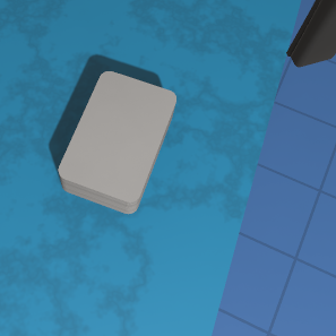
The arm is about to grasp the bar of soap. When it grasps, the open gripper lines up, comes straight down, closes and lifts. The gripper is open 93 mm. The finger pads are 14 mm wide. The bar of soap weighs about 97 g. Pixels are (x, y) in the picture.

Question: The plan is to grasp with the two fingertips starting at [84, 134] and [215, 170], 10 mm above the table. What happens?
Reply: A finger hits the bar of soap on the way in.
